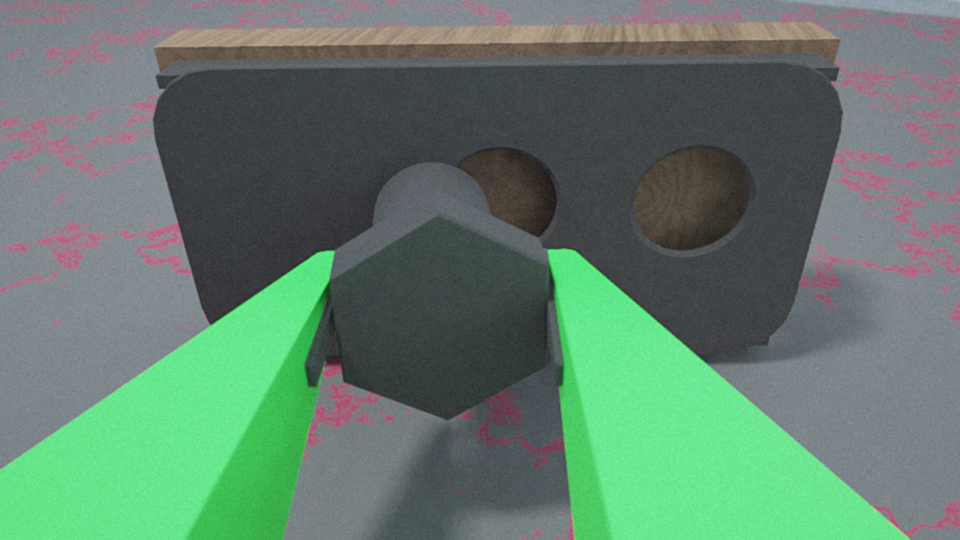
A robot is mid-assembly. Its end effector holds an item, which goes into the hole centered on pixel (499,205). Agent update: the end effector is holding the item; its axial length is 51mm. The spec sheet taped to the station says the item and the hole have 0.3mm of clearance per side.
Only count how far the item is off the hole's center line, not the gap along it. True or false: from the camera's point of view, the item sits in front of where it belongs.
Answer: False

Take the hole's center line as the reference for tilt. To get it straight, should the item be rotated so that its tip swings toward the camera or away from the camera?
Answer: Toward the camera

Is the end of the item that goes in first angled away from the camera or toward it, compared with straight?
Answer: away

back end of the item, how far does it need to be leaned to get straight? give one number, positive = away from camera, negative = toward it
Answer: +5.4°

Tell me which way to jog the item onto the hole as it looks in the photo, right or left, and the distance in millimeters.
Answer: Right, 16.2 millimeters

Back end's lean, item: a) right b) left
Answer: a

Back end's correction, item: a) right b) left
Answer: b

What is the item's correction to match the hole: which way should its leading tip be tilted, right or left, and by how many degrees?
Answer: Right, 6.2 degrees
